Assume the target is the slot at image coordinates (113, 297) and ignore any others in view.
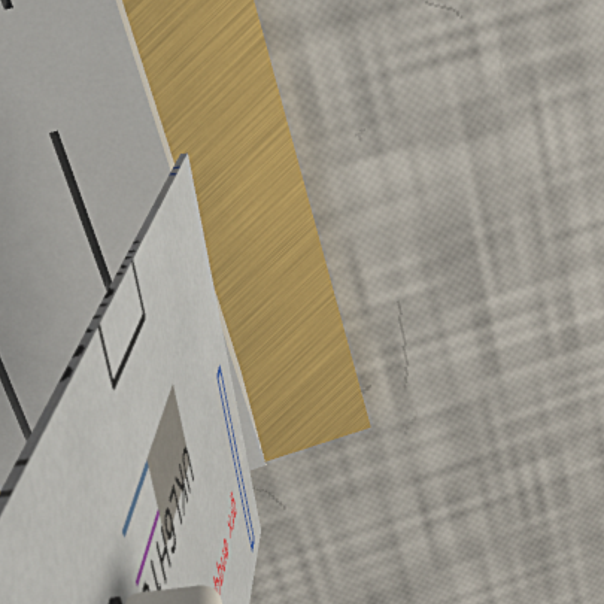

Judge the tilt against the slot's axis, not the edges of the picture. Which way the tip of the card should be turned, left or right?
It should be turned to the left.
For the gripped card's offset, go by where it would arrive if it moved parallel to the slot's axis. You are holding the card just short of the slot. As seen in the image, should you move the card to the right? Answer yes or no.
No
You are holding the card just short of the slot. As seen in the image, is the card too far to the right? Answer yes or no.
Yes
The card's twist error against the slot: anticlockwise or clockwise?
The twist error is clockwise.
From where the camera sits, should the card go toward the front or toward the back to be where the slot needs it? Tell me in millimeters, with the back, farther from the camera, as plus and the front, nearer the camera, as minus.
+5 mm
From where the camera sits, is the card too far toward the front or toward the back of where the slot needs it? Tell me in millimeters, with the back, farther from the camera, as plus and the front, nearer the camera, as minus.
-5 mm
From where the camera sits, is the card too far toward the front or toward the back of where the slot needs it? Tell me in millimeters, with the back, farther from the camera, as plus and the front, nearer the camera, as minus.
-5 mm
